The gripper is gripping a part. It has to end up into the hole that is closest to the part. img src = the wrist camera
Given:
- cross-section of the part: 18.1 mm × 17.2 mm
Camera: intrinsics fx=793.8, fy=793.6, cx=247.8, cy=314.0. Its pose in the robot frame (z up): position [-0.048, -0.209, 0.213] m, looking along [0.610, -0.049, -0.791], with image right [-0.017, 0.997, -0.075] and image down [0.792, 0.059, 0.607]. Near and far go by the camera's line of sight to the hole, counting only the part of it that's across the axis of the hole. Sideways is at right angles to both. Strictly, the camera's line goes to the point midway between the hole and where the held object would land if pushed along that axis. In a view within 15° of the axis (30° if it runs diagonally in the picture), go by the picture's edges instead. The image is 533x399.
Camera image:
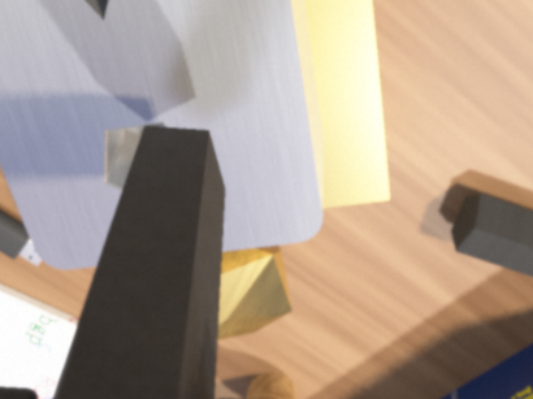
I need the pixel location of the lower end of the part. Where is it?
(175, 169)
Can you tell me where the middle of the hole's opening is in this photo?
(145, 163)
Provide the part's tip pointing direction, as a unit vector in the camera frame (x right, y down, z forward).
[0.00, -0.52, 0.85]
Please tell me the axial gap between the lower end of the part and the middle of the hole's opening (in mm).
20.4
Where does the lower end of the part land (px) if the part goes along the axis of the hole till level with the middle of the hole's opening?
(191, 121)
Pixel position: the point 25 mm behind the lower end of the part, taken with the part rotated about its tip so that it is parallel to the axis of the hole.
(151, 244)
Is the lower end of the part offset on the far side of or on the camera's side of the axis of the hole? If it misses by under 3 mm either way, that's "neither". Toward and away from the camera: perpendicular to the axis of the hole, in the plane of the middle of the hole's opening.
camera's side
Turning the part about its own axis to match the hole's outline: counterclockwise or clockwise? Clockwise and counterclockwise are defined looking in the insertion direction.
counterclockwise
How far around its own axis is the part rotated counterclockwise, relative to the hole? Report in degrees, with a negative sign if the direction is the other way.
-15
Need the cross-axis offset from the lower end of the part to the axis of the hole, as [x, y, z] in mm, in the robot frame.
[9.7, -9.8, 0.0]
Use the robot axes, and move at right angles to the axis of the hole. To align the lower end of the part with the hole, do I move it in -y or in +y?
-y
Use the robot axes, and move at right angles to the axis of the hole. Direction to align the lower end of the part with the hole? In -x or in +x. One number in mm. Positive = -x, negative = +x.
-9.7
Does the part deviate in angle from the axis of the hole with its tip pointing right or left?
left
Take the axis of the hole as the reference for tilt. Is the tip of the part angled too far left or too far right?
Too far left
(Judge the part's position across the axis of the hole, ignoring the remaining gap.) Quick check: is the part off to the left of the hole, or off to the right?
It's off to the right.
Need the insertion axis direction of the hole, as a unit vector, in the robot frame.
[0.00, 0.00, -1.00]
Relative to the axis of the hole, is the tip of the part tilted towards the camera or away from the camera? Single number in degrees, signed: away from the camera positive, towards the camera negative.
7
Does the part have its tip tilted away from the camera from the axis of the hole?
yes
